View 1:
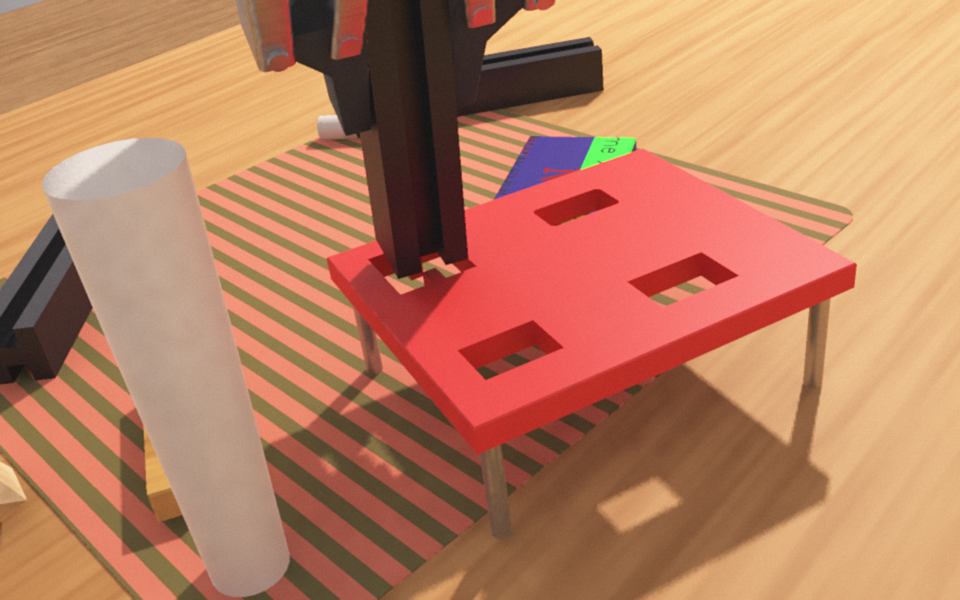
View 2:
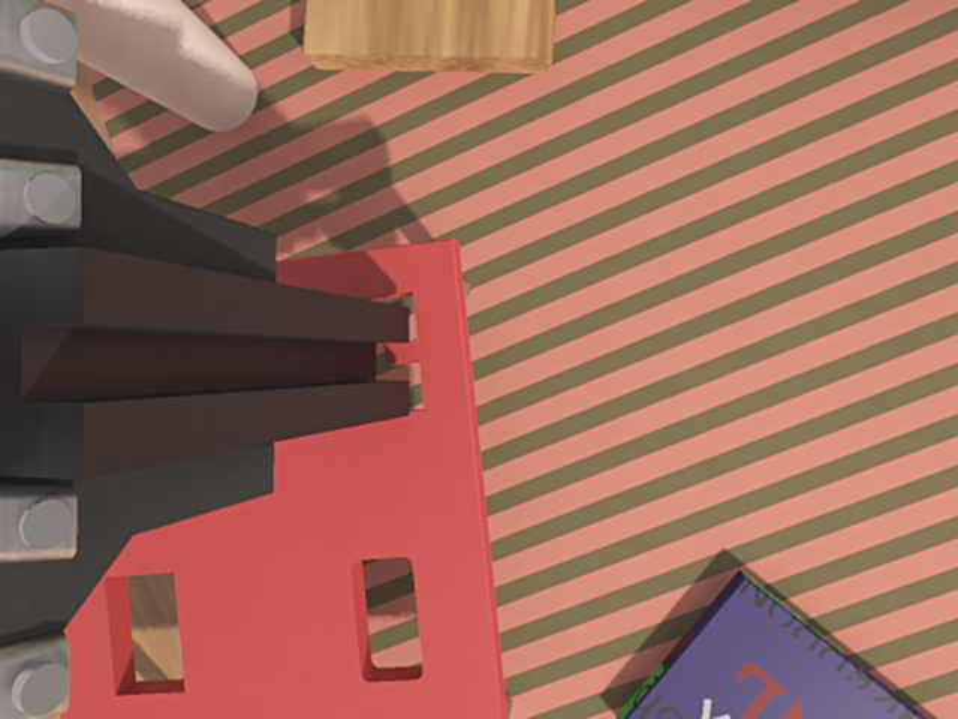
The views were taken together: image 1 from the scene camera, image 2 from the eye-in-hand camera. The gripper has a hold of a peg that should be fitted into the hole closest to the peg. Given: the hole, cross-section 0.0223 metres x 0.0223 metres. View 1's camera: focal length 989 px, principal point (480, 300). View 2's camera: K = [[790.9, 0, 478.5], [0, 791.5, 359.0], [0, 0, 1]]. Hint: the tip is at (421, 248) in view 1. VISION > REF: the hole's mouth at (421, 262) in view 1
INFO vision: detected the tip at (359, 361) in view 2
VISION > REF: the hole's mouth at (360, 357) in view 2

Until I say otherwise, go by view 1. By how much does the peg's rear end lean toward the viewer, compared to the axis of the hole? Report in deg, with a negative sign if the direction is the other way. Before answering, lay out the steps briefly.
Tip at (421, 248)
50 mm back along its center line: (401, 78)
If it were straight, that would be at (391, 69)
The difference has a component of 8.4 px toward the viewer
At about 1.43 px/mm, that's 8.4 / 1.43 = 5.9 mm
Its rear end leans asin(5.9 / 50) = 7° that way, so its tip points away from the viewer
Final answer: 7
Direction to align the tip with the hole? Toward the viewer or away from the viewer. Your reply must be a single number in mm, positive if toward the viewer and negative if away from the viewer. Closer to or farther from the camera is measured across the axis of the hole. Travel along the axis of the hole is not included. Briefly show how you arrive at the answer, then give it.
View 1: tip at (421, 248), hole at (421, 262)
View 2: tip at (359, 361), hole at (360, 357)
Let g be the gap along the axis, d the offset away from view 1's camera, and s the offset to the right in view 1
s ≈ 0.6 mm
In view 1 it looks 3.6 mm out along the axis: 0.87 g + 0.5 d = 3.6
In view 2 it looks 0.2 mm out along the axis: 0.28 g - 0.94 d + 0.21 s = 0.2
Solving: g = 3.6 mm, d = 1.0 mm
Final answer: 1.0
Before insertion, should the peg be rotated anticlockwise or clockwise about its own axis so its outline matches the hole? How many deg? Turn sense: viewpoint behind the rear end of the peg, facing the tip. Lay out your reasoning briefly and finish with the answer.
Across its tip, its midline runs from (386, 258) to (455, 239)
Matched to the hole, that would run from (388, 260) to (453, 237)
So it's rolled about 6° clockwise
Final answer: anticlockwise, 6°
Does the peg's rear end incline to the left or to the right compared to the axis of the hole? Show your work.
Tip at (421, 248)
50 mm back along its center line: (401, 78)
If it were straight, that would be at (391, 69)
The difference has a component of 8.0 px to the right
At about 4.21 px/mm, that's 8.0 / 4.21 = 1.9 mm
Its rear end leans asin(1.9 / 50) = 2° that way, so its tip points to the left
Final answer: right
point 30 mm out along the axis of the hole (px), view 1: (404, 161)
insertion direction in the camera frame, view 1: [0.11, 0.83, 0.54]
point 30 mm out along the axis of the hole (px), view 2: (303, 354)
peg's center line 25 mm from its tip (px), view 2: (292, 361)
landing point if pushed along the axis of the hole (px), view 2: (364, 361)
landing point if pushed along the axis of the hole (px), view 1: (423, 260)
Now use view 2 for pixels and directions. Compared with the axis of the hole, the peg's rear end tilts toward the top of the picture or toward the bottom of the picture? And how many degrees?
down, 1°
